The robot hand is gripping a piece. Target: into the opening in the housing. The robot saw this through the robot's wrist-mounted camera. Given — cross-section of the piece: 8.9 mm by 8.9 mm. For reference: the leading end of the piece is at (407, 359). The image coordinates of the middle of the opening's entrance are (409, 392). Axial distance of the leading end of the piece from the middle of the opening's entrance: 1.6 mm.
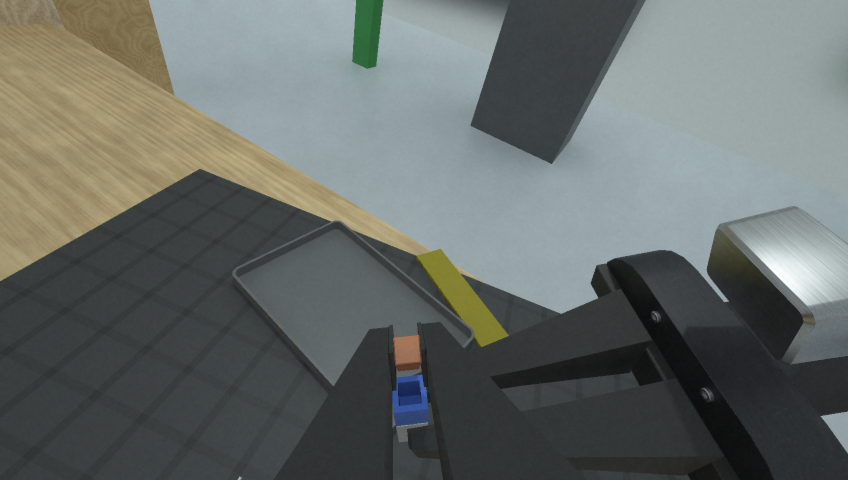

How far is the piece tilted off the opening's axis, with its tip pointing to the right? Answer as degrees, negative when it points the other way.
0
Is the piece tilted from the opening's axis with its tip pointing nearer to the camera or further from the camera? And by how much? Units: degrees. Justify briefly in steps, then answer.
Tip at (407, 359)
30 mm back along its center line: (407, 352)
If it were straight, that would be at (404, 323)
The difference has a component of 26.6 px nearer to the camera
At about 2.51 px/mm, that's 26.6 / 2.51 = 10.6 mm
Its tail end leans asin(10.6 / 30) = 21° that way, so its tip points further from the camera
=> Further, 21°
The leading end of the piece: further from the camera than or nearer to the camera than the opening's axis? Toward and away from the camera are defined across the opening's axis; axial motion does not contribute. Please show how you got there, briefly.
Tip at (407, 359), opening at (409, 392)
Gap along the axis ≈ 1.6 mm
Pushed straight in, it lands at (407, 361)
Its miss has a component of 31.8 px further from the camera
Scale that way ≈ 2.34 px/mm
Offset = 31.8 / 2.34 = 13.6 mm
=> Further
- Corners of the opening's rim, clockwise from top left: (397, 382), (419, 380), (421, 403), (398, 406)
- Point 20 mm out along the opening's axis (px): (407, 372)
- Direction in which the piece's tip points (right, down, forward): [-0.04, 0.40, 0.92]
